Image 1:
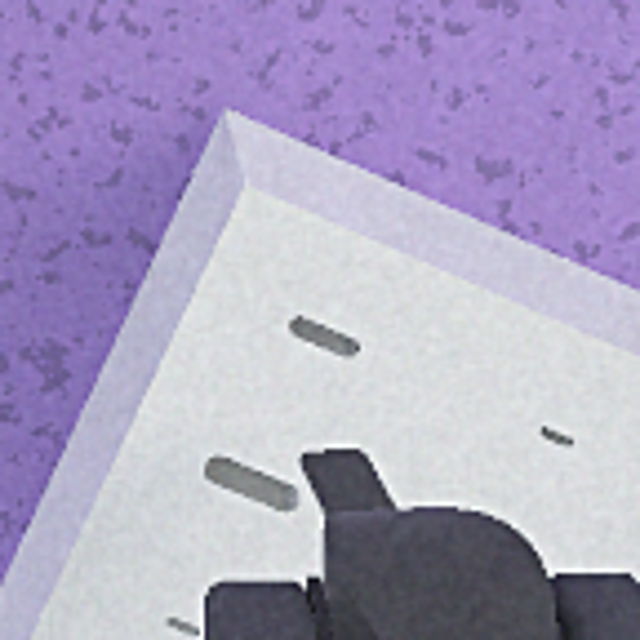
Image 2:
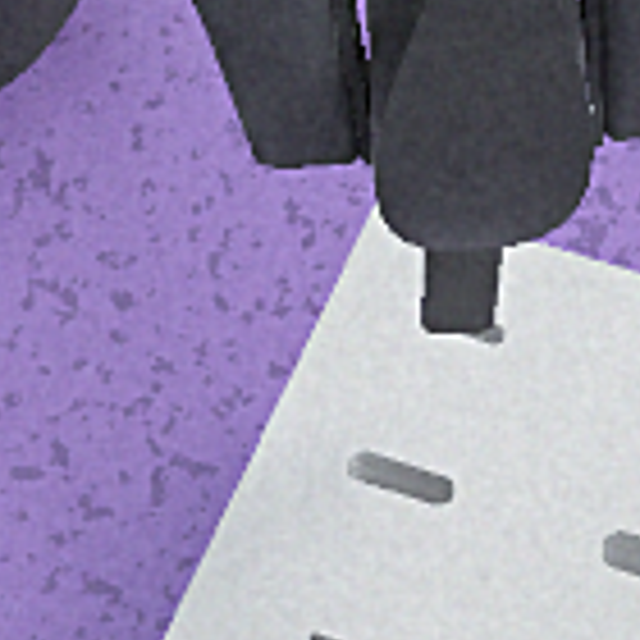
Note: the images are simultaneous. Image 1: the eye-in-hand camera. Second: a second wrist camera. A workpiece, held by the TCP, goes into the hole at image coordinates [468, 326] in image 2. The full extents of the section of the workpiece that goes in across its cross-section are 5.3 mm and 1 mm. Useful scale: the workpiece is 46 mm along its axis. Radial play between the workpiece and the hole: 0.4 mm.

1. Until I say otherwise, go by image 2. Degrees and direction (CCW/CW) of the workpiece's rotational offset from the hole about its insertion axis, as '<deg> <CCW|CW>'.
25 CCW
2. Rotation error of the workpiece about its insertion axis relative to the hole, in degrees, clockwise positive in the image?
-25
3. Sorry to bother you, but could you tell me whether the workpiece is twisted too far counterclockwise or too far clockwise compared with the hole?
Counterclockwise
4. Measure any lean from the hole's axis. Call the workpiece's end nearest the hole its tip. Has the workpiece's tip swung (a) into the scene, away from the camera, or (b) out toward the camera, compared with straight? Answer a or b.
a
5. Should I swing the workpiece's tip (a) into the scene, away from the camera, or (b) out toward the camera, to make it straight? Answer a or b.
b
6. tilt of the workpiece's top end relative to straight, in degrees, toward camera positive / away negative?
+2°
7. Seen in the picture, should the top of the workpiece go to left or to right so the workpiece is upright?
left
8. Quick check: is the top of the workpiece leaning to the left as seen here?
No.
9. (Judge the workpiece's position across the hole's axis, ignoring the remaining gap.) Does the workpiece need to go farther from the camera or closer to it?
Farther from the camera, by 5.9 mm.
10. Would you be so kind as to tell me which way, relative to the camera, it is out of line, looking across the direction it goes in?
Toward the camera
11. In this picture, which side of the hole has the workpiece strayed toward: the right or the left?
It has strayed toward the left.
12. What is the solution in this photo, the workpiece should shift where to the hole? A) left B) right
B
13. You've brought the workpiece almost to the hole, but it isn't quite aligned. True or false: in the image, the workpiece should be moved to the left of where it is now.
False
